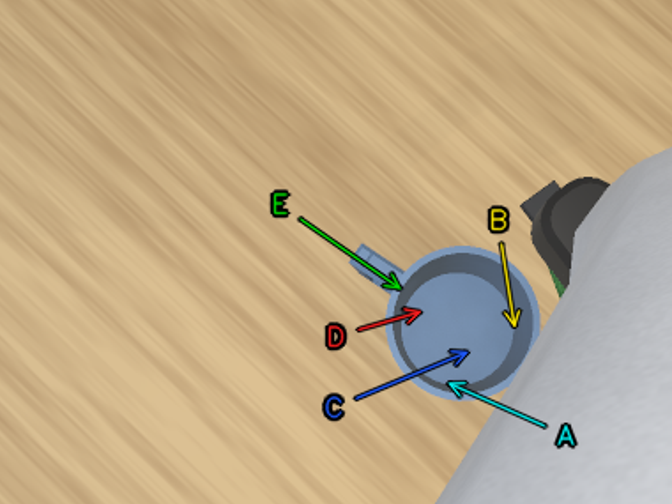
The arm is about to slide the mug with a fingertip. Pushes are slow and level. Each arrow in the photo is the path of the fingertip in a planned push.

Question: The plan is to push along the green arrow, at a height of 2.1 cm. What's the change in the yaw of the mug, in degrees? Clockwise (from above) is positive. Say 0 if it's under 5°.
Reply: 0

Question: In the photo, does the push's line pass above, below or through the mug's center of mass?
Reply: Through it

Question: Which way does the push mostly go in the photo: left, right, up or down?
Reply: right

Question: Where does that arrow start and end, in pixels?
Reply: From [300, 219] to [399, 287]
